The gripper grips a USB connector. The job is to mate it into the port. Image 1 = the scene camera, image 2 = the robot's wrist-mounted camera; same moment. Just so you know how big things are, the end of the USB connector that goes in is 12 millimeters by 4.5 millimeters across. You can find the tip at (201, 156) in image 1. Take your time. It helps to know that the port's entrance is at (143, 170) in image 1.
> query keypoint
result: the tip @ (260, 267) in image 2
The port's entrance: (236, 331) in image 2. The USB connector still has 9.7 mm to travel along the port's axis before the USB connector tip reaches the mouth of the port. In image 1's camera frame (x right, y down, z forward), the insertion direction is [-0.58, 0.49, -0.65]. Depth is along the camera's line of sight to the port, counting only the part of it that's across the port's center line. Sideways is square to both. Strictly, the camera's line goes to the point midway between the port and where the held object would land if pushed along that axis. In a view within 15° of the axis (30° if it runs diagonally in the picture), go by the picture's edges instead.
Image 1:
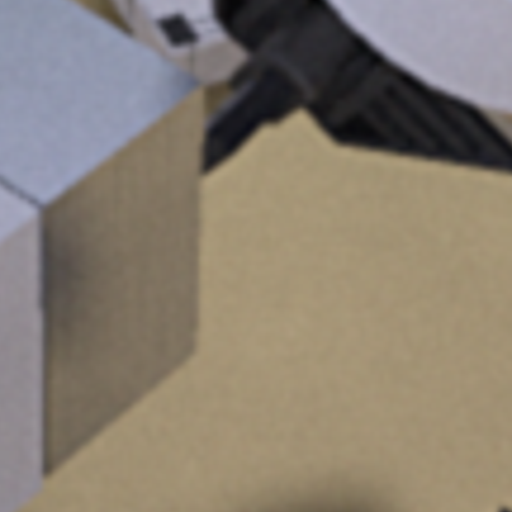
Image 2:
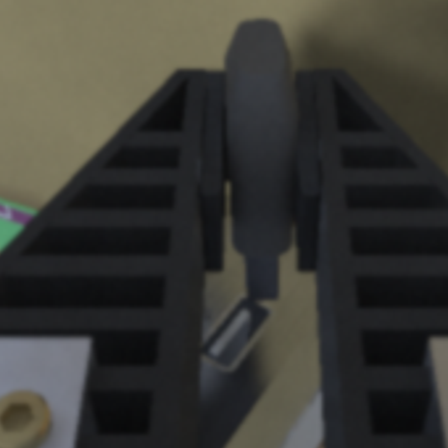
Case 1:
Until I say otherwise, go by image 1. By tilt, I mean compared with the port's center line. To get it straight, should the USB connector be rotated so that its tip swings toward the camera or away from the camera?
Toward the camera
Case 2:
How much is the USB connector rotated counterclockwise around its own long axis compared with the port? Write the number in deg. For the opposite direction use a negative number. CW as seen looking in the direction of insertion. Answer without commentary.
34.0
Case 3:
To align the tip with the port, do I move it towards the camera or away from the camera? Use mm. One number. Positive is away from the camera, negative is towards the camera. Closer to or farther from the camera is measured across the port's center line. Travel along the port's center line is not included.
-4
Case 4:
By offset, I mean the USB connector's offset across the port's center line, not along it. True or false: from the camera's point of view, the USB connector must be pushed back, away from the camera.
False
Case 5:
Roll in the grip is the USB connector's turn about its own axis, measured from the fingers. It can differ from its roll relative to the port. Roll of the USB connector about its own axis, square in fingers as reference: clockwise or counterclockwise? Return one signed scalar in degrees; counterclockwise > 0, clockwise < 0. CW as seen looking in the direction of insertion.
3.2
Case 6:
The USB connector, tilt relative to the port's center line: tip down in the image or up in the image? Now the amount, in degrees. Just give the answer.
Down, 5.9°
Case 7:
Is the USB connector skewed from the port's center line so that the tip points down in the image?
Yes
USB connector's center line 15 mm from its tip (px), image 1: (283, 75)
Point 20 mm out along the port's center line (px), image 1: (258, 80)
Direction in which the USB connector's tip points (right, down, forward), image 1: [-0.57, 0.60, -0.56]
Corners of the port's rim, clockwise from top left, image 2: (243, 296), (272, 311), (228, 368), (197, 351)
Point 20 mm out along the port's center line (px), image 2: (248, 232)
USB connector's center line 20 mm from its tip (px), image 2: (260, 172)
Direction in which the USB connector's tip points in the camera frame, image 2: [0.00, 0.75, 0.66]
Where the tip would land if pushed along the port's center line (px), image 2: (253, 312)
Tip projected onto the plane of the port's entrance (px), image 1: (145, 200)
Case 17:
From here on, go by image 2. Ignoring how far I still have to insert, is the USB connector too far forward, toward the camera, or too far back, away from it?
It's too far back.
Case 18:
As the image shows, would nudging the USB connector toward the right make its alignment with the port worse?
Yes
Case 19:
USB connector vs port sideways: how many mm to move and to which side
2 mm, left
